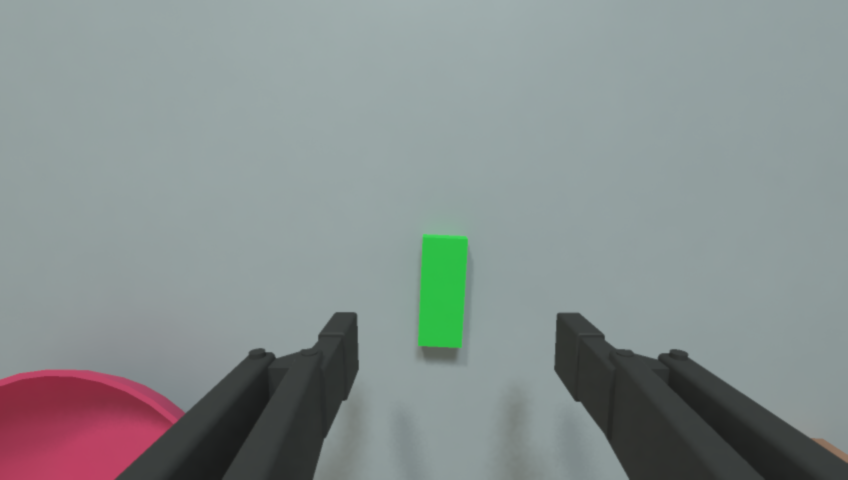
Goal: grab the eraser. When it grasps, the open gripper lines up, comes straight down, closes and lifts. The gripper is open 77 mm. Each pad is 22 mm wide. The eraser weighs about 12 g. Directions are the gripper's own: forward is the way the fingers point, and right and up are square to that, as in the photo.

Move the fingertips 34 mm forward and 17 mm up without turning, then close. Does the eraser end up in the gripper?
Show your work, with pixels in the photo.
Open fingertips: [371, 278] and [534, 278]
Their height above the table: 21 mm
Way in: clear.
Between the pads: nothing. They close 9 mm short of it.
Answer: No

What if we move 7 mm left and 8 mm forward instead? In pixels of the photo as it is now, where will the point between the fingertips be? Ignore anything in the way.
[437, 333]

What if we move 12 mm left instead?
[425, 342]

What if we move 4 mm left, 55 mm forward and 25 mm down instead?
[441, 347]
